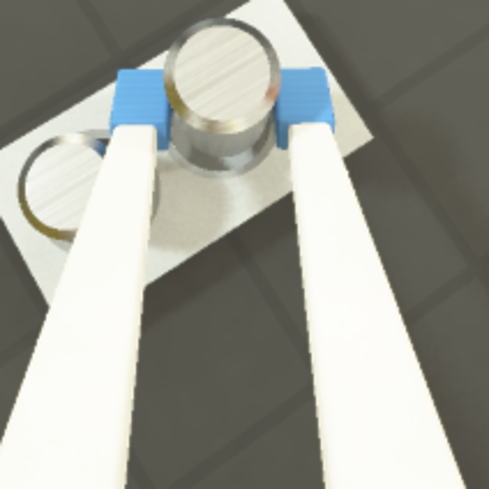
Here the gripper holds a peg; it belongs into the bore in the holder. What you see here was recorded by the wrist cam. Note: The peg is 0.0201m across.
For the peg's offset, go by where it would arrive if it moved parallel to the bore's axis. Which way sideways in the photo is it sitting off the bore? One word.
right
